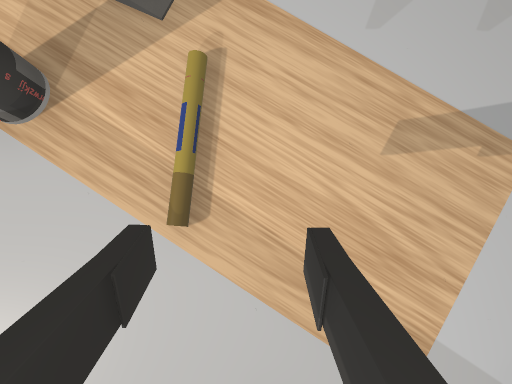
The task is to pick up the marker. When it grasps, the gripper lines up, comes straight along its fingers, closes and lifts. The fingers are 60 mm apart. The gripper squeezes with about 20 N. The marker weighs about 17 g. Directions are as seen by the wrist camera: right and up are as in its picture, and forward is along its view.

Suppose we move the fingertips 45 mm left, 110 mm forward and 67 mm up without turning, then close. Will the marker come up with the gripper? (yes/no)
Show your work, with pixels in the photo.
Open fingertips: (147, 134) and (223, 135)
Their height above the table: 10 mm
Way in: clear.
The fingers overlap it by 13 mm from their tips.
Width at the pads: 15 mm
Once gripped, the pads press on it about 5° from head-on.
Weight: about 17 g
Center of mass: (188, 137)
The pads can hold that.
Answer: yes

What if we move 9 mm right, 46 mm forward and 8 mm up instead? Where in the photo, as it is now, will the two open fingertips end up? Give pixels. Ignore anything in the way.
(199, 216) and (306, 218)

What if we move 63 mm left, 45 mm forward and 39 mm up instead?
(69, 161) and (177, 162)

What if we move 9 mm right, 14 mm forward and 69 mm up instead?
(185, 87) and (319, 89)

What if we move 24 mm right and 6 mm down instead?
(213, 261) and (364, 264)
